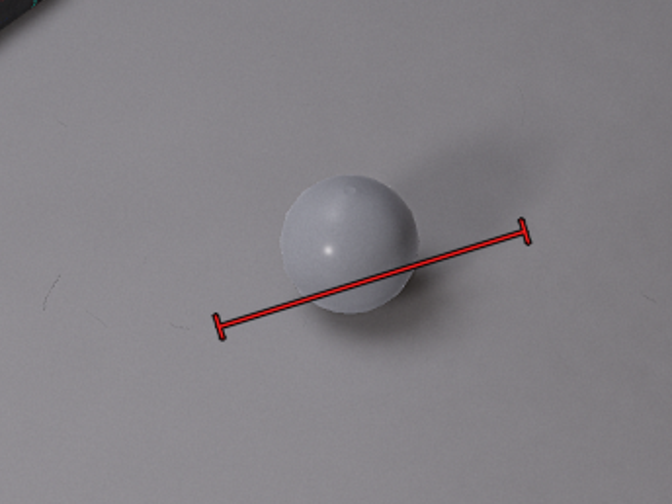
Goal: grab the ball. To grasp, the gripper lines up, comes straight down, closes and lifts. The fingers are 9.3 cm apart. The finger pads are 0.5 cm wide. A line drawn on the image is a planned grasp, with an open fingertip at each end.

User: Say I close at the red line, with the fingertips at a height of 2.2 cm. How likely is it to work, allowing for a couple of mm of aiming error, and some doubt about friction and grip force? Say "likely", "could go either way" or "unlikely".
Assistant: unlikely
